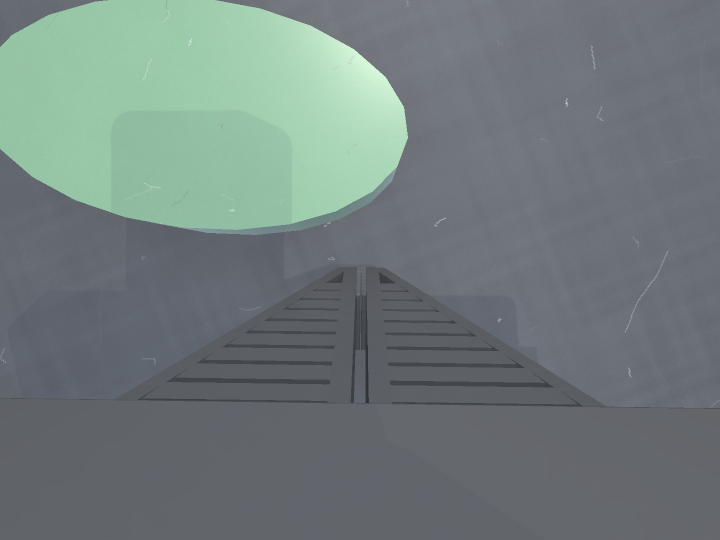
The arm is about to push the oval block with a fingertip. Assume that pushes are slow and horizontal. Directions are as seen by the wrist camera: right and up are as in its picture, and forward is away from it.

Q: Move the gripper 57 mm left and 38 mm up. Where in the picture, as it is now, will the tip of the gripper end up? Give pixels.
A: (160, 160)

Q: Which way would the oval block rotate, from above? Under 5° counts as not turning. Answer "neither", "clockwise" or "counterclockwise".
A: clockwise

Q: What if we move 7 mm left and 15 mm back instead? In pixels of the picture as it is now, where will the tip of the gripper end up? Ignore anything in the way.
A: (331, 297)

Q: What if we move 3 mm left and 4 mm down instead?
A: (351, 308)

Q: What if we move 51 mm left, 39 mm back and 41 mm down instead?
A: (83, 533)
